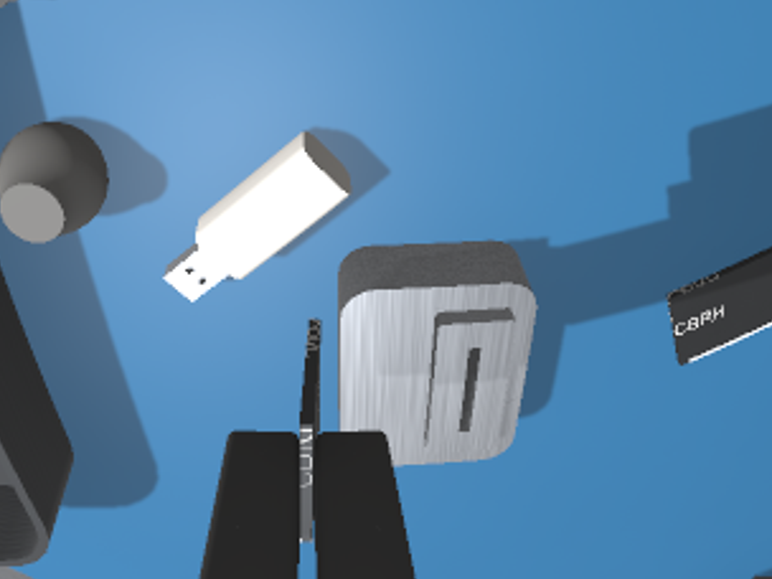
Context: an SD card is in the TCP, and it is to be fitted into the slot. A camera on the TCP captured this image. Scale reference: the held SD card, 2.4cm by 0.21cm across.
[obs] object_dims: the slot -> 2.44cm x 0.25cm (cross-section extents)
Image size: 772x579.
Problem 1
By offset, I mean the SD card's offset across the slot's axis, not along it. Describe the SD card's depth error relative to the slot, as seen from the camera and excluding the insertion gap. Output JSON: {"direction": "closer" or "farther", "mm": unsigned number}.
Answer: {"direction": "closer", "mm": 21.3}
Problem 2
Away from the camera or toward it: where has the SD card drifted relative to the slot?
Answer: Toward it
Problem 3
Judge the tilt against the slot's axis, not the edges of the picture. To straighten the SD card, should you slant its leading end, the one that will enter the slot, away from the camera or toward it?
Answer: toward
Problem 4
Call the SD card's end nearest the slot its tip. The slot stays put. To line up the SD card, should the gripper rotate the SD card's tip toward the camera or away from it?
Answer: Rotate the tip 10° toward the camera.
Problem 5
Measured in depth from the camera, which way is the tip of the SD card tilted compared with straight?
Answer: Away from the camera
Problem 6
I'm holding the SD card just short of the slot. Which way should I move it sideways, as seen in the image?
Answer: Right.
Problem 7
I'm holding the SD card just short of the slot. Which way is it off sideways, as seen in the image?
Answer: Left.
